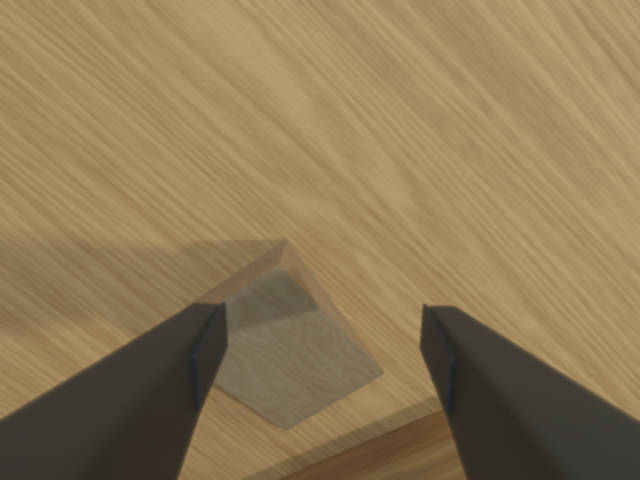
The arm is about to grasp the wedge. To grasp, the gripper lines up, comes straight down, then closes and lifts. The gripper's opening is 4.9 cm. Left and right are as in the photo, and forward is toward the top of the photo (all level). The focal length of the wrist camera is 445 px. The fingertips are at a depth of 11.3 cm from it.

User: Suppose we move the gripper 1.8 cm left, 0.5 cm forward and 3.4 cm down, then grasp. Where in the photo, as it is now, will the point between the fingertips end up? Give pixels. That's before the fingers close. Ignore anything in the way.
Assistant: [269, 262]

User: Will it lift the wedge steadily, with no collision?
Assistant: No

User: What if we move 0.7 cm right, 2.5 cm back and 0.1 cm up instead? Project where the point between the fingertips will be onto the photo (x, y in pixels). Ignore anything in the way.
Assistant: [351, 413]

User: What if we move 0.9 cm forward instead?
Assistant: [323, 294]
